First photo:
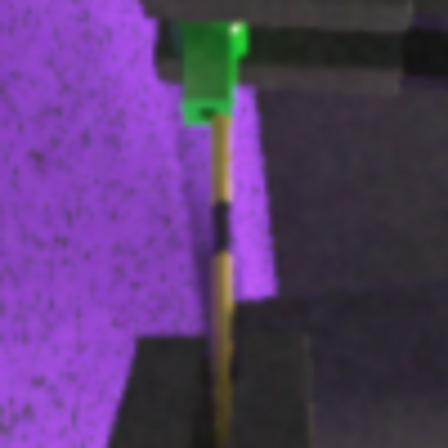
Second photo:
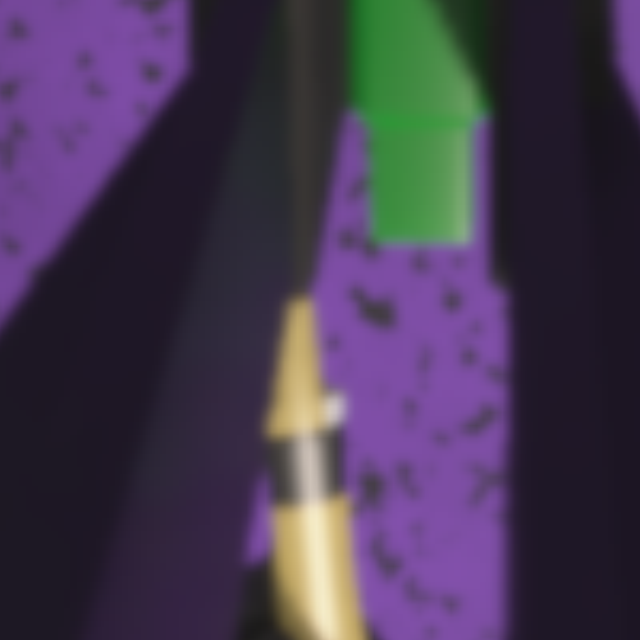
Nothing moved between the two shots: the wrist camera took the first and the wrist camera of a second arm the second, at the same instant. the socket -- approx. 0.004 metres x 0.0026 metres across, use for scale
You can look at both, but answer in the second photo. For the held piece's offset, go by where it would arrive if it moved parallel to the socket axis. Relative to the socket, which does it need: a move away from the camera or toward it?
away
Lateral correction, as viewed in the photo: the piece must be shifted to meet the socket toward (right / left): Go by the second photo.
Right
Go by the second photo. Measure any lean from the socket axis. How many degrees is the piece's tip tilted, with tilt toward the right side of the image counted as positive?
-4.5°
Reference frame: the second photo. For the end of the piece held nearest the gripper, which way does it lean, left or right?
right
